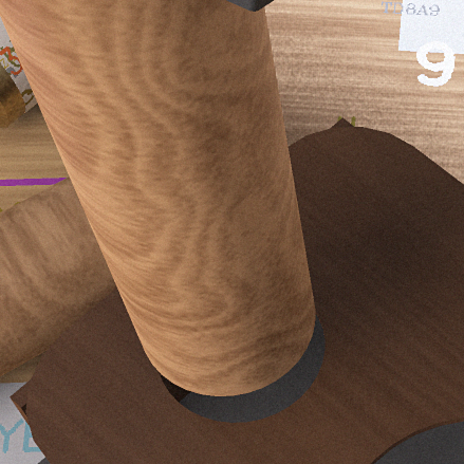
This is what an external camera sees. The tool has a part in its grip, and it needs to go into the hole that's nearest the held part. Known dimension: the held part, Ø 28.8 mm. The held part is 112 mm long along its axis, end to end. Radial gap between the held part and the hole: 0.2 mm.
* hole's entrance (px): (241, 346)
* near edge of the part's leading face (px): (247, 387)
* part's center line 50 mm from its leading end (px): (176, 141)
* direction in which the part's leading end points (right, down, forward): [-0.04, 0.44, 0.90]
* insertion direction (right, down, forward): [-0.04, 0.44, 0.90]
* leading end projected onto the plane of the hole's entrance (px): (238, 352)
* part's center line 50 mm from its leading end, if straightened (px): (176, 141)
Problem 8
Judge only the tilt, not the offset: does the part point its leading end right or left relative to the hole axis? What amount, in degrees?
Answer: 0°
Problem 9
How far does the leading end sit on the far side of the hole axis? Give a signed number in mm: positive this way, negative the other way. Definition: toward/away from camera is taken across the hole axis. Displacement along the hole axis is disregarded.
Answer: -1
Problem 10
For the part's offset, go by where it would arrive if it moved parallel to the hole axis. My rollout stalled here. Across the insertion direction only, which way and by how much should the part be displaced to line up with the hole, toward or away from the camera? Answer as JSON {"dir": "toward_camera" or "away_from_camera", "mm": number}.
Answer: {"dir": "away_from_camera", "mm": 1}
